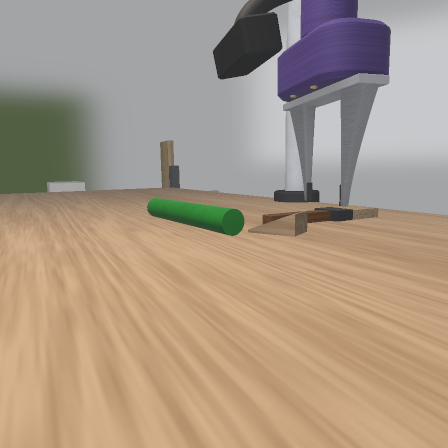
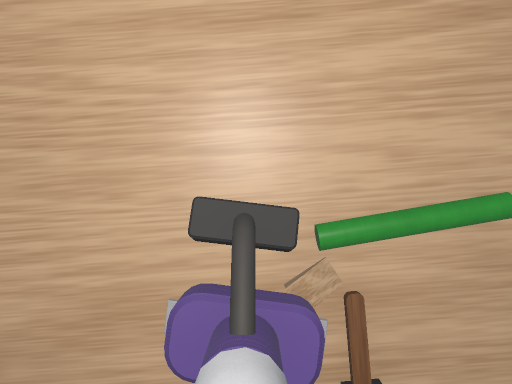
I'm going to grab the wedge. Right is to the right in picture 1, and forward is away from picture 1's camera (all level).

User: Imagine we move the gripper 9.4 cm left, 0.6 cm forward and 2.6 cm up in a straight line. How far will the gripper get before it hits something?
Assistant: All the way
